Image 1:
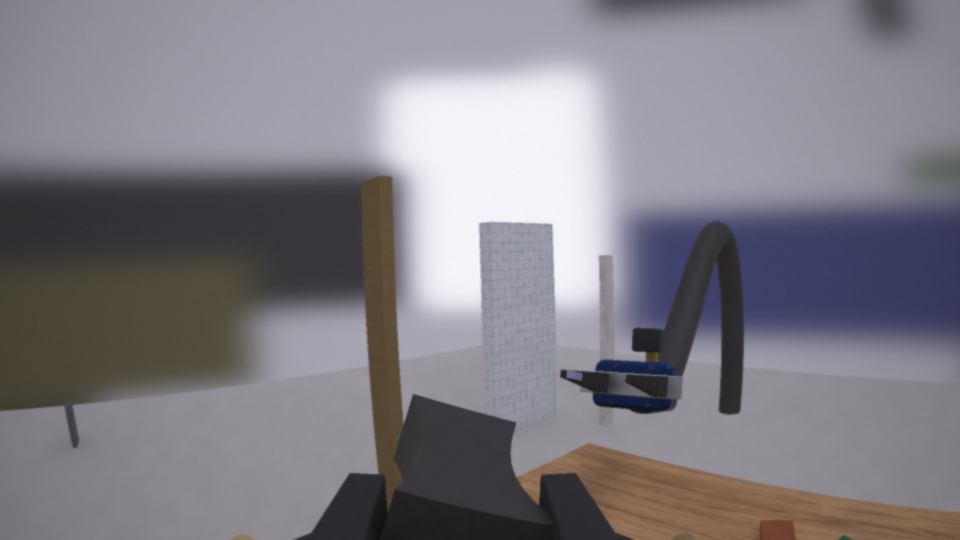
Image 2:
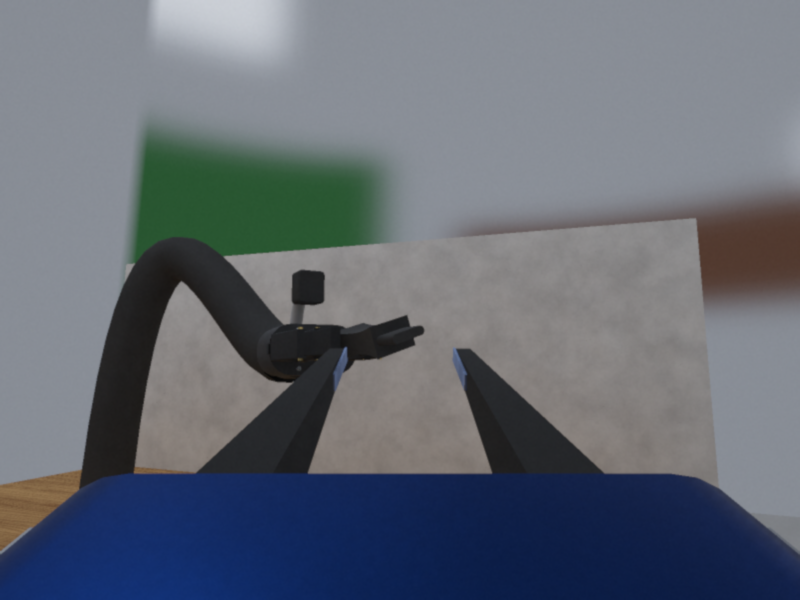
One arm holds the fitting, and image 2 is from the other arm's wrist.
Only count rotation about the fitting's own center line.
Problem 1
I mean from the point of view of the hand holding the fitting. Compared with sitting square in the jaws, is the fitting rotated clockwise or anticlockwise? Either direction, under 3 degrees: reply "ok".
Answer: Clockwise
